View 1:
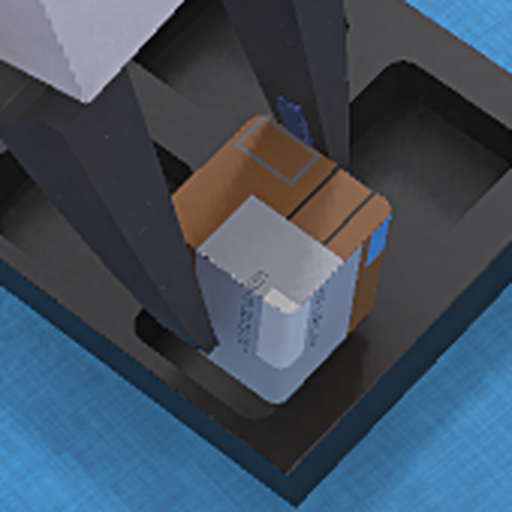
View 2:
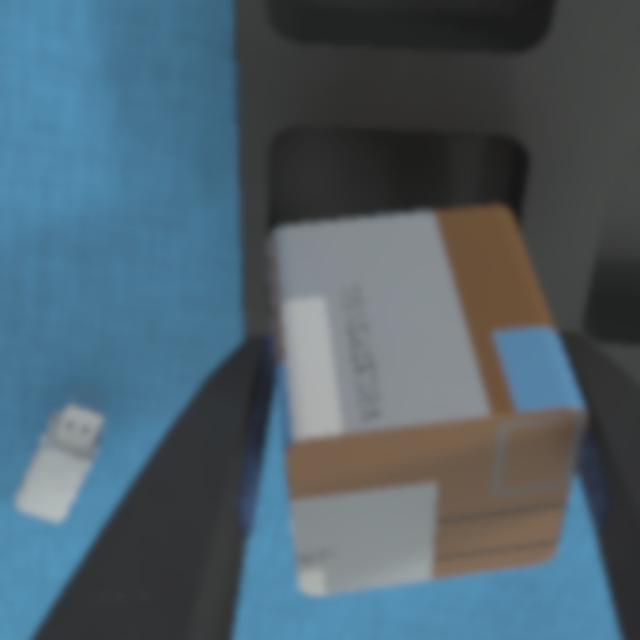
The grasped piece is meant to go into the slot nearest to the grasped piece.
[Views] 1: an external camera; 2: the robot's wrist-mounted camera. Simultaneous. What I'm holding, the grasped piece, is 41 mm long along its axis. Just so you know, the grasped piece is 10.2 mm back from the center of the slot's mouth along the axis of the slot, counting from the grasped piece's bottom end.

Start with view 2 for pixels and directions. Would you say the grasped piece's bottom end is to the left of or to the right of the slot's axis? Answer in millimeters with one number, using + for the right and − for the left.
-0.7
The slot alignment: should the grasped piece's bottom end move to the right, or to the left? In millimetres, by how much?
right, 0.7 mm
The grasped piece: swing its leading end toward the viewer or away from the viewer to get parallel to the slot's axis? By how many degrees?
away, 8°
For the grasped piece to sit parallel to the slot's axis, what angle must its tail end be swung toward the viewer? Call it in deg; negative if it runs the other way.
8
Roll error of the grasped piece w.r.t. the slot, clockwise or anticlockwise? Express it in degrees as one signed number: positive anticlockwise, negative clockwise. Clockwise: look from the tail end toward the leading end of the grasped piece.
4
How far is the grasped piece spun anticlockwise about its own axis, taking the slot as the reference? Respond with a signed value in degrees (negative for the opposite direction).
4
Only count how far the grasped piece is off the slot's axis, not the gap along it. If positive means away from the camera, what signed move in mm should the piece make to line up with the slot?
-6.0 mm
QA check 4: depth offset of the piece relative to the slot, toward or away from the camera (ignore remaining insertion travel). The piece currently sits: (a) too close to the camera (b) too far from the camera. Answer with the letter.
b
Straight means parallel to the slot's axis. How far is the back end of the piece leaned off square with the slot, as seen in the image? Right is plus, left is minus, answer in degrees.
8°
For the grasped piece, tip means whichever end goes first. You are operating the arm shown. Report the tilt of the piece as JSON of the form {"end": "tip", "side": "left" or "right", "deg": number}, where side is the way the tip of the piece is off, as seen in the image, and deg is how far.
{"end": "tip", "side": "left", "deg": 8}
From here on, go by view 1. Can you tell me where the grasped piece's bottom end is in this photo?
[263, 307]
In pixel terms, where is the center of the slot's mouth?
[251, 315]
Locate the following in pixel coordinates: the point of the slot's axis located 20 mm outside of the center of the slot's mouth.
[240, 272]
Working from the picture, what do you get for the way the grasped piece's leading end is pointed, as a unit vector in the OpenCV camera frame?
[-0.17, 0.39, 0.91]
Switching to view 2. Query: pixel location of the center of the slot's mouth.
[393, 239]
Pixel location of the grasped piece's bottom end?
[390, 301]
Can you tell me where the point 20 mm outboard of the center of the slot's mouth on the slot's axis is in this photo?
[395, 310]
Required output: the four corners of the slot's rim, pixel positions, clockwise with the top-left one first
[266, 123], [535, 135], [502, 340], [268, 331]
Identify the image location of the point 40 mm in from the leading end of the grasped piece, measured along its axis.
[433, 504]
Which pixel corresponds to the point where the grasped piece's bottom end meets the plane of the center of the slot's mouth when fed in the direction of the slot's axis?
[390, 266]
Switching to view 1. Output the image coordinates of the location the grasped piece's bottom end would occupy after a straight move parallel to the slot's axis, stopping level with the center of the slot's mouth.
[269, 329]
